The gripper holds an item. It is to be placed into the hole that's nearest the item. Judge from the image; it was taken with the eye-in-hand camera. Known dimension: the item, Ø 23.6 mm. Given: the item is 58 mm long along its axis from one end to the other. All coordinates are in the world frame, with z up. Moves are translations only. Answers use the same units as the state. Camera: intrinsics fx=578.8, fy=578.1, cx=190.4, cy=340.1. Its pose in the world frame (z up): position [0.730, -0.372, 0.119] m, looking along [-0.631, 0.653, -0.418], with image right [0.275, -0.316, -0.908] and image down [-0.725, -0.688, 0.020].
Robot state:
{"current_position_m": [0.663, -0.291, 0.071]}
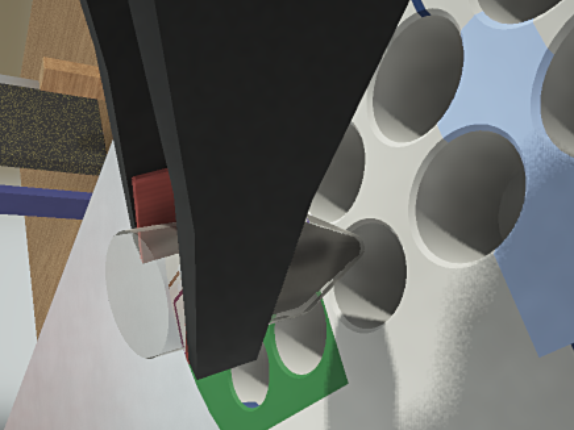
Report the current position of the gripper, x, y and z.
[0.663, -0.291, 0.071]
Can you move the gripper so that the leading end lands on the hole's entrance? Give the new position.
[0.659, -0.297, 0.070]
